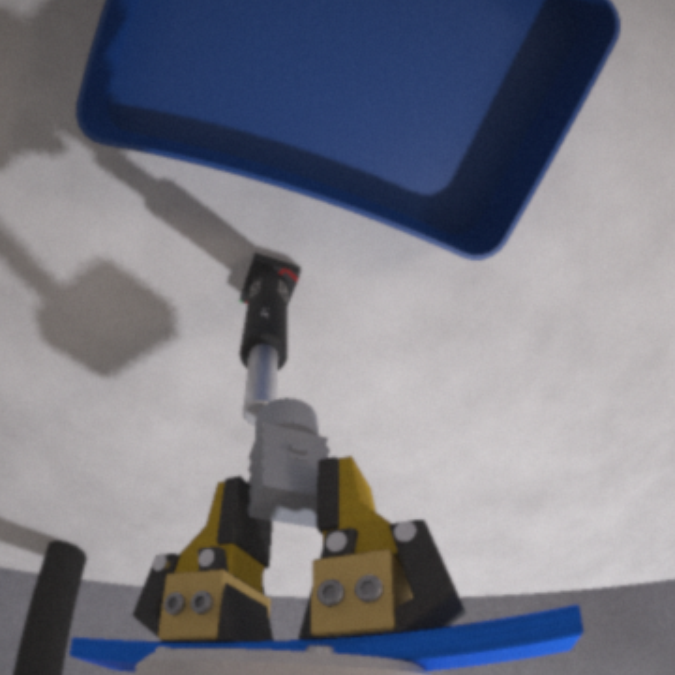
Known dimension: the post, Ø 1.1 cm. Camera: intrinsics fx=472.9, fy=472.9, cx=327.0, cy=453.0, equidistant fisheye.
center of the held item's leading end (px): (286, 421)
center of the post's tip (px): (259, 415)
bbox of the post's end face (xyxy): [244, 403, 274, 426]
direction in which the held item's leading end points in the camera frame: [-0.09, -0.71, 0.70]
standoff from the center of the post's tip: 7.0 mm
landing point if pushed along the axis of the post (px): (286, 407)
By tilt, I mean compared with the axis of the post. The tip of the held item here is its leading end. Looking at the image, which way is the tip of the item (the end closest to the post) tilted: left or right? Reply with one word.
left
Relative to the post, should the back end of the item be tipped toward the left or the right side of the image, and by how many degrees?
Toward the left side, 2 degrees
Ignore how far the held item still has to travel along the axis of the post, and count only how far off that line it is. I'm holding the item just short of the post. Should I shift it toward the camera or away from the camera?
I should shift it away from the camera.
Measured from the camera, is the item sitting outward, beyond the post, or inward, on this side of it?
Inward
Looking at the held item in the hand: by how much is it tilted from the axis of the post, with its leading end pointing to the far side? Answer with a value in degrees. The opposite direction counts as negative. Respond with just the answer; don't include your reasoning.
-2
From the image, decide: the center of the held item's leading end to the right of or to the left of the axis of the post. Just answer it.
right
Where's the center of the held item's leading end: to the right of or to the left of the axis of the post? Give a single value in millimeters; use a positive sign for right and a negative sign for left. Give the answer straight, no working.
8.5
